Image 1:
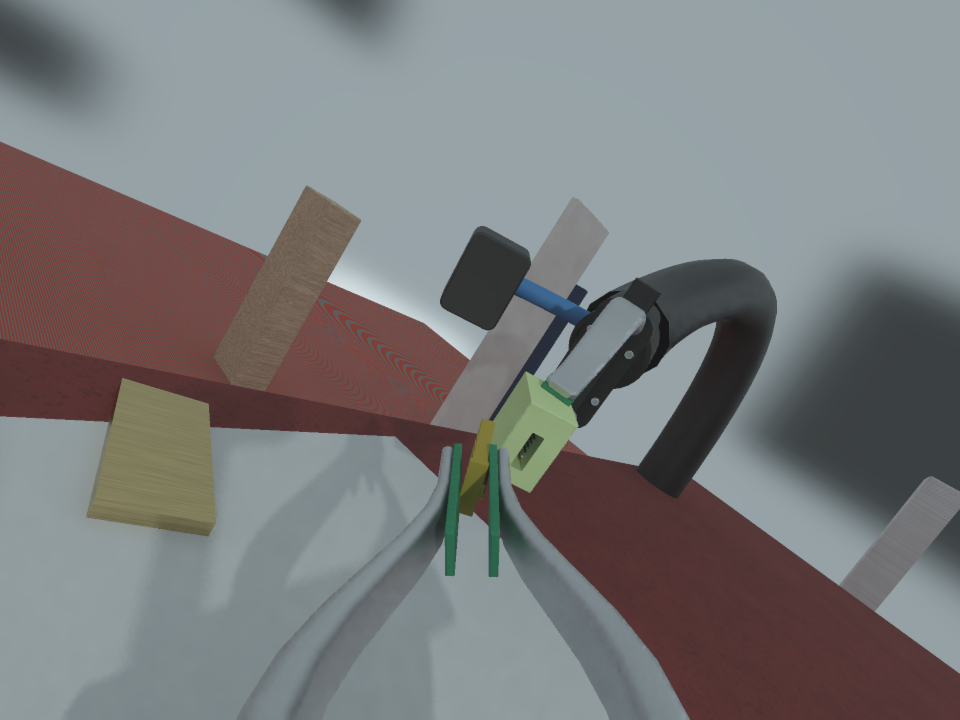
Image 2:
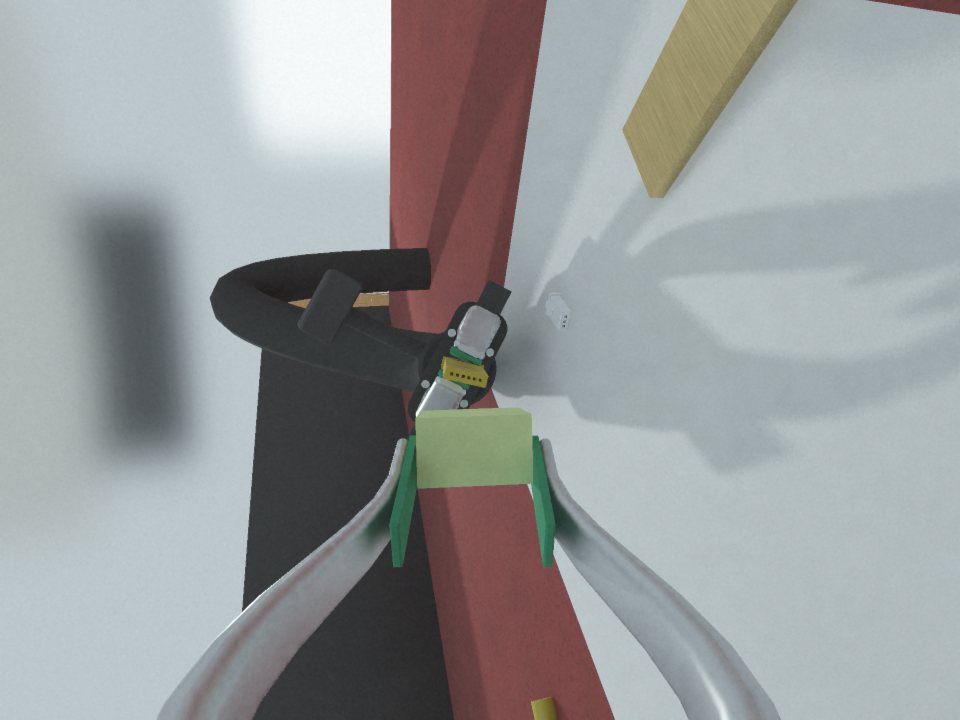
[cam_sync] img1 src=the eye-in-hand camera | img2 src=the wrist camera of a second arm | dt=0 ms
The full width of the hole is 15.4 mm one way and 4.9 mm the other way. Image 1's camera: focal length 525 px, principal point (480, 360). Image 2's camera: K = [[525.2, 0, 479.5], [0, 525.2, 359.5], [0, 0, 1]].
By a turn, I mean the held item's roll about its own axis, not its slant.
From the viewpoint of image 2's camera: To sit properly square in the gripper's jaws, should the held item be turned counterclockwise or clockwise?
clockwise
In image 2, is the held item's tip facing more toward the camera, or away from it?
toward
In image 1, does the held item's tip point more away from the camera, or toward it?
away
